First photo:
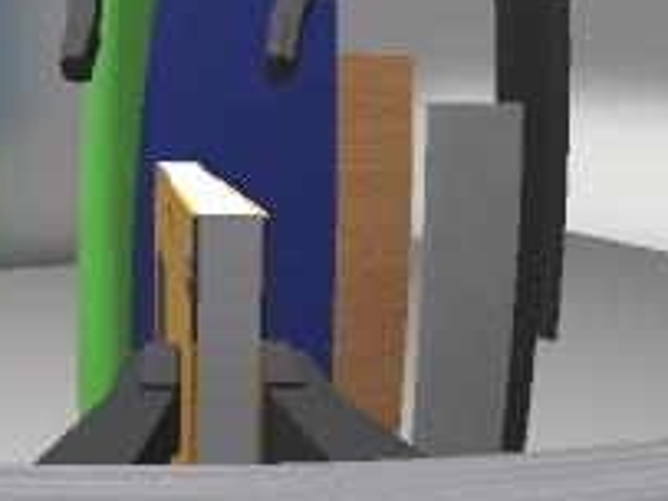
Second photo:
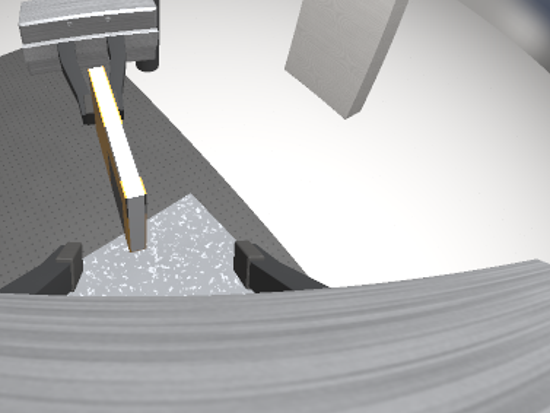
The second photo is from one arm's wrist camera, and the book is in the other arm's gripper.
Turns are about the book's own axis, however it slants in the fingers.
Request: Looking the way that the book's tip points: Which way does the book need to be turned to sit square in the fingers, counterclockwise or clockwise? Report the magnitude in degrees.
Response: 1.0° counterclockwise
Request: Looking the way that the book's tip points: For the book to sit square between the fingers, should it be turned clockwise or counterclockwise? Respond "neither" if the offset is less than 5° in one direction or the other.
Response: neither
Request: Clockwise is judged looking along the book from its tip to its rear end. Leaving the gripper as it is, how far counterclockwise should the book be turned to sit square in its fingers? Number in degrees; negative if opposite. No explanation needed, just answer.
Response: -1.0
